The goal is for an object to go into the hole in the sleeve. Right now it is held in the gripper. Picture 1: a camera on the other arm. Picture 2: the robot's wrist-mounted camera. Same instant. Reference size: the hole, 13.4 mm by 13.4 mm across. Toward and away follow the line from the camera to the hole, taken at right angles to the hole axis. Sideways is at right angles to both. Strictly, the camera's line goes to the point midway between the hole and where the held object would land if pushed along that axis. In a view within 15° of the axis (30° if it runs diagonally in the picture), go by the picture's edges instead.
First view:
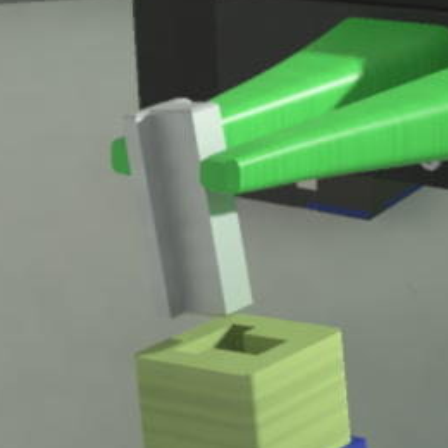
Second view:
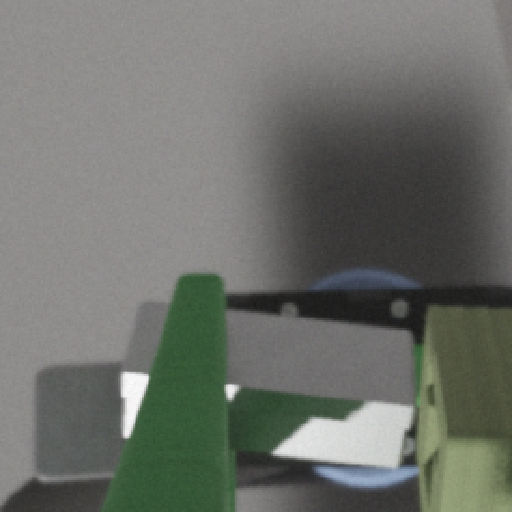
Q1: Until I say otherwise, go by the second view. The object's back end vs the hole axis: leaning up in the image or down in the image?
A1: up

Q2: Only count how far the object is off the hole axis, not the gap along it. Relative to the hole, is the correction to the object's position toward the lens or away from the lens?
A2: Away from the lens

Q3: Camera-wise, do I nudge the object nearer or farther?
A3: farther

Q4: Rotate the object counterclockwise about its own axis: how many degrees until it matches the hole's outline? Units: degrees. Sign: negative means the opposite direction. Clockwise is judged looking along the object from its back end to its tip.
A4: +3

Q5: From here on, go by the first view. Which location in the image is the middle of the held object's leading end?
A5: (212, 310)

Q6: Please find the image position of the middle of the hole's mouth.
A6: (237, 342)

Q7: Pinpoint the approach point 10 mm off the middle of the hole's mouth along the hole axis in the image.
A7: (231, 275)

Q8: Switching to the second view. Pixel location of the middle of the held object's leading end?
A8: (408, 409)

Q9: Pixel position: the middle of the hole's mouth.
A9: (430, 442)

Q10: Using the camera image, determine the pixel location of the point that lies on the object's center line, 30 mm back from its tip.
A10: (139, 377)

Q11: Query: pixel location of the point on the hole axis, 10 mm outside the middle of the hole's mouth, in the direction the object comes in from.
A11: (343, 439)

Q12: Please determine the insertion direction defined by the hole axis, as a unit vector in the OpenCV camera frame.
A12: [1.00, 0.04, 0.00]

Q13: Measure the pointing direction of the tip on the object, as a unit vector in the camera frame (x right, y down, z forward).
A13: [0.99, 0.11, 0.00]

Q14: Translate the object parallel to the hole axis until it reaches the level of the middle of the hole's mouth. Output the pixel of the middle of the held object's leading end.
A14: (436, 410)

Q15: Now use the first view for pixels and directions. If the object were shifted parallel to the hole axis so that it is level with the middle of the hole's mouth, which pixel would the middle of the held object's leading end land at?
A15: (214, 330)
